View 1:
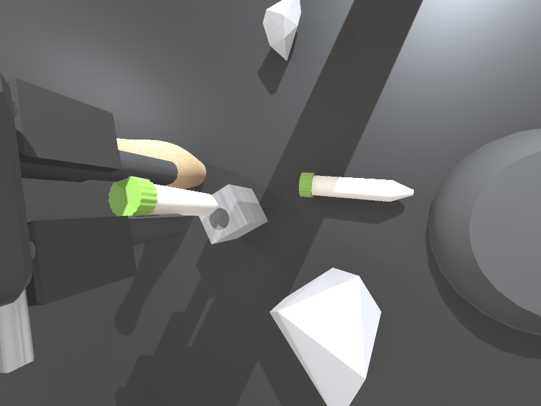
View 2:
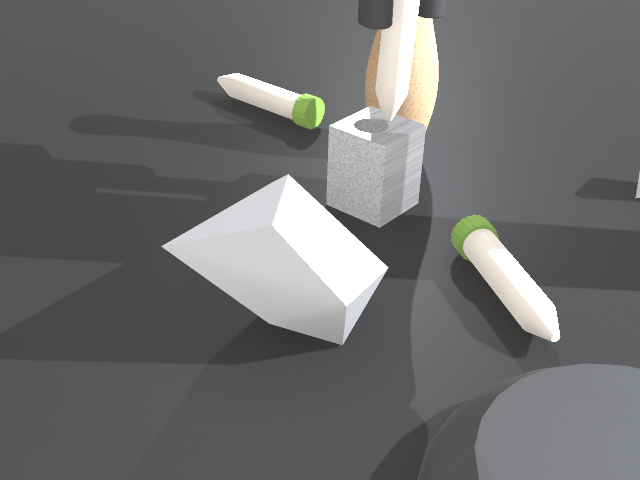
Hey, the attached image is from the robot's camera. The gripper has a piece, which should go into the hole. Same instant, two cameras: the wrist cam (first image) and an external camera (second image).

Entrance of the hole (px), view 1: [219, 218]
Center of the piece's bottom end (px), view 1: [216, 205]
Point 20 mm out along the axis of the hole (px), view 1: [202, 220]
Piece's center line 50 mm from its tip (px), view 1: [166, 200]
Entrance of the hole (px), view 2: [371, 125]
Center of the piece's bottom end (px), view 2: [388, 119]
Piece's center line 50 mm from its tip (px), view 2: [401, 10]
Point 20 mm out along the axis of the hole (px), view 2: [373, 83]
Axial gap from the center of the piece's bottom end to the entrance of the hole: 1 mm
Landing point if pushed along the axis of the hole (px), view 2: [388, 121]
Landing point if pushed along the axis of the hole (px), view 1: [217, 205]
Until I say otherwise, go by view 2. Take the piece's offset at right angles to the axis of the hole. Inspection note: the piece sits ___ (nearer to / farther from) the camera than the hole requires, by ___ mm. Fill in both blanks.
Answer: Farther from, 6 mm
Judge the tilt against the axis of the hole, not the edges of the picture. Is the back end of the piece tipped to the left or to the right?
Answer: right
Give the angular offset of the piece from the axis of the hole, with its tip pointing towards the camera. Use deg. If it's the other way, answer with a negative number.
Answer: 0
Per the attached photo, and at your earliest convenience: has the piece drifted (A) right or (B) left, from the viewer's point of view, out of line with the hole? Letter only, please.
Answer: A
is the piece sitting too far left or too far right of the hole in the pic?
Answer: too far right
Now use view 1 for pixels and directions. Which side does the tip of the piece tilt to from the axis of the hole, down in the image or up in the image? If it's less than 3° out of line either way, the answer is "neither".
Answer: neither
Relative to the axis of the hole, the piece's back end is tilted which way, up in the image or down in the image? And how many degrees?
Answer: Up, 2°
